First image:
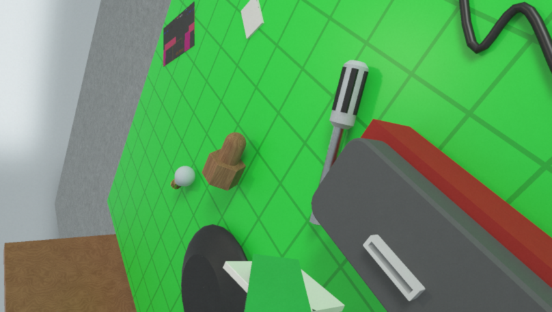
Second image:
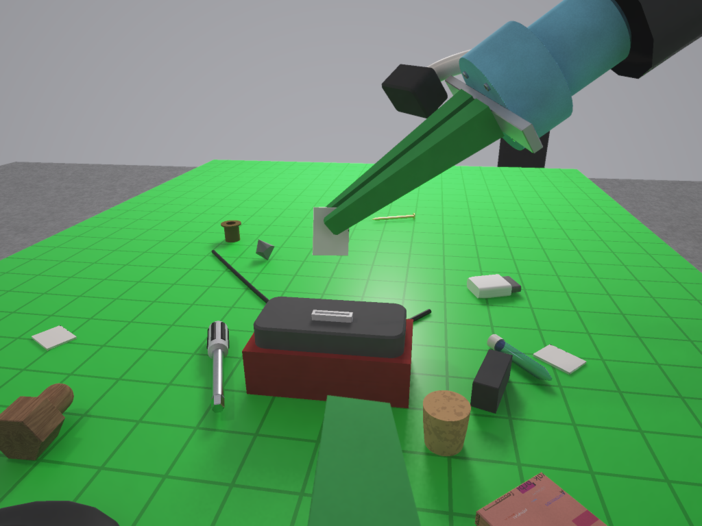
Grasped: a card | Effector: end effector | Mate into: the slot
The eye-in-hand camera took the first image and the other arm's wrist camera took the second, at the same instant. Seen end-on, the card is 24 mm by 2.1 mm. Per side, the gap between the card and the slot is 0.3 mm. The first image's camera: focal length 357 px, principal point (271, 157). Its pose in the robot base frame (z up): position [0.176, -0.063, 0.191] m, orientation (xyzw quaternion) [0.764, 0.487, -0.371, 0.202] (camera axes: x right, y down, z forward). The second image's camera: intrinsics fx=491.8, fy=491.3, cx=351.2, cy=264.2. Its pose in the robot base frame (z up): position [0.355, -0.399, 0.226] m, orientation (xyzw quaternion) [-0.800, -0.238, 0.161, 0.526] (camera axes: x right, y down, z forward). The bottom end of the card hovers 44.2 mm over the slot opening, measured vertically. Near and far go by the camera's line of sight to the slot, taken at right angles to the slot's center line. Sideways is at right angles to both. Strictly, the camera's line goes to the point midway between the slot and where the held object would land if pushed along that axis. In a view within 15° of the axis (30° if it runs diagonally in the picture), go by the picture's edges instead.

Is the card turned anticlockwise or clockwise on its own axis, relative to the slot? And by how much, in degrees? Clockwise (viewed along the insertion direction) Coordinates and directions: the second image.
17° anticlockwise

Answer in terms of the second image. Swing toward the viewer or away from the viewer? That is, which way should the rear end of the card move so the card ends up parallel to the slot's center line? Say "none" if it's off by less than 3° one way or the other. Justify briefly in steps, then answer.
If it were straight, the card would be seen about 68° from end-on
It's seen about 80° from end-on
Its rear end leans 80 - 68 = 12° away from the viewer, so its leading end points toward the viewer
So: toward

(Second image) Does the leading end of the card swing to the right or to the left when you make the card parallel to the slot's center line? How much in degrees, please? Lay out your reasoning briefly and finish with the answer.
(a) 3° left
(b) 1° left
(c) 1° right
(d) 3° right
Leading end at (330, 255)
30 mm back along its center line: (331, 210)
If it were straight, that would be at (329, 212)
The difference has a component of 2.5 px to the right
At about 1.53 px/mm, that's 2.5 / 1.53 = 1.6 mm
Its rear end leans asin(1.6 / 30) = 3° that way, so its leading end points to the left
So: d
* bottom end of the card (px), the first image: (315, 284)
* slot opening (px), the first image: (389, 266)
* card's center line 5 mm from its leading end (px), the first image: (306, 285)
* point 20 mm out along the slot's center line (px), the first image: (359, 274)
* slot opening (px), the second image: (332, 313)
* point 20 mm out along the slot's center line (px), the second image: (331, 287)
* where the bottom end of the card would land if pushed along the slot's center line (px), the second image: (331, 313)
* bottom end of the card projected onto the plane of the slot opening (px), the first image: (388, 265)
